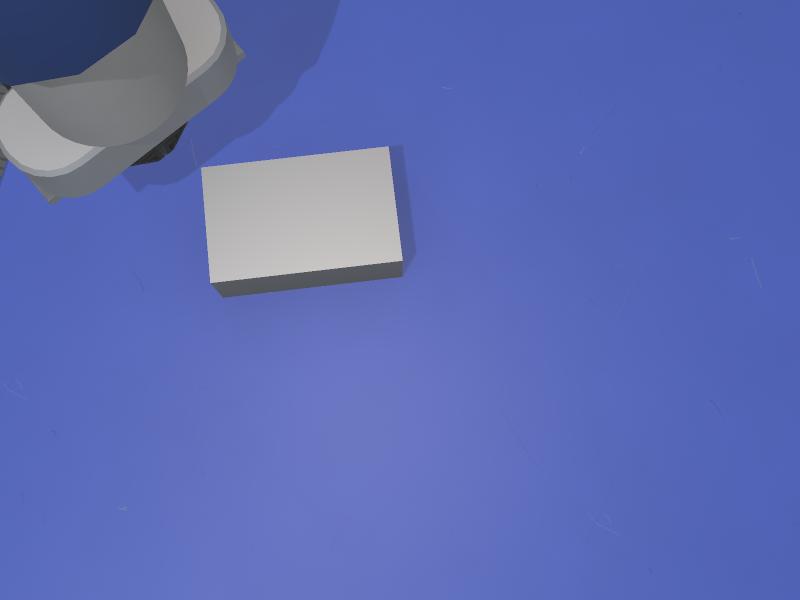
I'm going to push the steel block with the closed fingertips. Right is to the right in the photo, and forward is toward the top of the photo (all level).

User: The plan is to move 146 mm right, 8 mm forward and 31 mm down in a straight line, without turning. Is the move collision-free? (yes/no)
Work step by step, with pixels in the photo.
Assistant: Path of the gripper's tip: (160, 148) to (473, 156)
Height above the table: 36 mm to 6 mm
After 36 mm, a finger hits the steel block at (235, 163).
Answer: no
